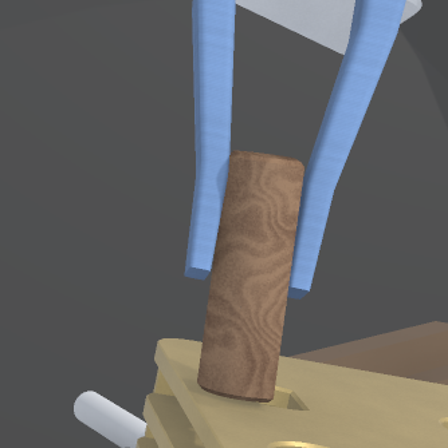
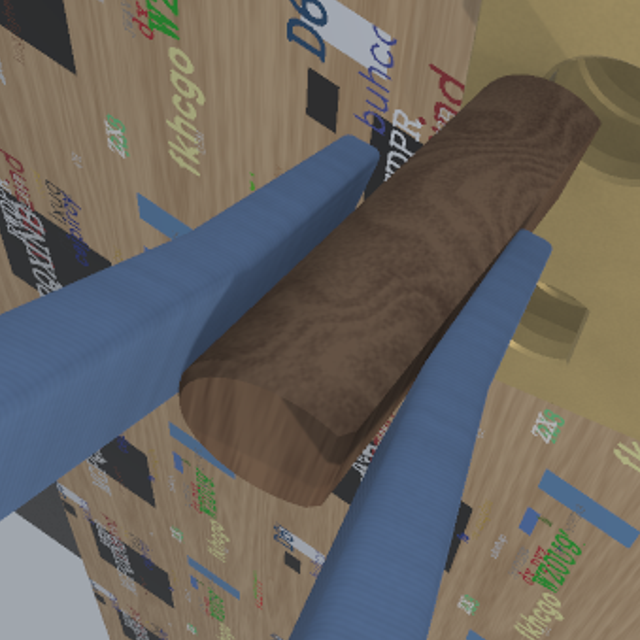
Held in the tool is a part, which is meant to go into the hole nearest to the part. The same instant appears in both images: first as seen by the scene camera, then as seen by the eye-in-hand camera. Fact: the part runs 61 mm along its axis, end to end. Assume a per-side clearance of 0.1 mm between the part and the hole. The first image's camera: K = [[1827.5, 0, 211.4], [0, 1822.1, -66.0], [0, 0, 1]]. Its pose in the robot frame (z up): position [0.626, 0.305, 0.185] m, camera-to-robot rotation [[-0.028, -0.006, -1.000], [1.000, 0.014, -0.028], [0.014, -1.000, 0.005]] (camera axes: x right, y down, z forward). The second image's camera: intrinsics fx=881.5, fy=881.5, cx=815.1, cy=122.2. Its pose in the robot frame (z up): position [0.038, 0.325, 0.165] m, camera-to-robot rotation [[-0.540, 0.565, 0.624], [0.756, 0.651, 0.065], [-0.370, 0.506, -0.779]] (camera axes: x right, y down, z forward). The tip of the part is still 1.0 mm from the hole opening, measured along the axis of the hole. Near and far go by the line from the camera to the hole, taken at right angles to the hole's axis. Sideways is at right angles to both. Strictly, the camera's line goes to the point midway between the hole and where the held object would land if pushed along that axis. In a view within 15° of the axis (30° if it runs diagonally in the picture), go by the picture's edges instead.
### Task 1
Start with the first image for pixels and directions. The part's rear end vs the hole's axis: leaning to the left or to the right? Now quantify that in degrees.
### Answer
3.9 deg left

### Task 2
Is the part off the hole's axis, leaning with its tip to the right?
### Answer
yes

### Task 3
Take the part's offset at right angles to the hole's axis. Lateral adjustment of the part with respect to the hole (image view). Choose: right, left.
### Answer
Right

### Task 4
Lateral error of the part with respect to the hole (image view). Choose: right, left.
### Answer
Left

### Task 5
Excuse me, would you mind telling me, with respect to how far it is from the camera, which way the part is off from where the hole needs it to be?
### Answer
Too near the camera

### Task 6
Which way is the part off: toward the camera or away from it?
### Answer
Toward the camera, 9.8 mm.

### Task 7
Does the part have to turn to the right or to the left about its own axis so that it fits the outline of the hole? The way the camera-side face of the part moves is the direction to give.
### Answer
right

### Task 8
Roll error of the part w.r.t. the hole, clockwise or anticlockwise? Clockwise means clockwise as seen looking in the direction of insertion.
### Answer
clockwise

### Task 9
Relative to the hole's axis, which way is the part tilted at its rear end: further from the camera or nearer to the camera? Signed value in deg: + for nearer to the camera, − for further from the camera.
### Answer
-1.8

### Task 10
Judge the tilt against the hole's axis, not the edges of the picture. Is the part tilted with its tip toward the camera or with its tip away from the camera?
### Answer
It's tilted 1.8° with its tip toward the camera.
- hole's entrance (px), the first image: (272, 395)
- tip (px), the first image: (243, 392)
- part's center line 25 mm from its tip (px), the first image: (256, 296)
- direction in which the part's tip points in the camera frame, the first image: [-0.14, 0.99, -0.07]
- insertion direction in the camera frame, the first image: [-0.20, 0.98, -0.04]
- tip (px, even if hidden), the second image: (546, 135)
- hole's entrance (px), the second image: (614, 124)
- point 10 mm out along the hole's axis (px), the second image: (589, 164)
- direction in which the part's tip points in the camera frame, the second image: [0.24, -0.54, 0.81]
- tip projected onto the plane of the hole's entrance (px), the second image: (548, 131)
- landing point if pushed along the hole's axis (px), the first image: (242, 396)

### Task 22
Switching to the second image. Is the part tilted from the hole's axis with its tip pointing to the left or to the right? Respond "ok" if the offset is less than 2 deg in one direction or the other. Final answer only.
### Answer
right

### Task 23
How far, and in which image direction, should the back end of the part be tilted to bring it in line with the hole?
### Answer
3.8° to the right
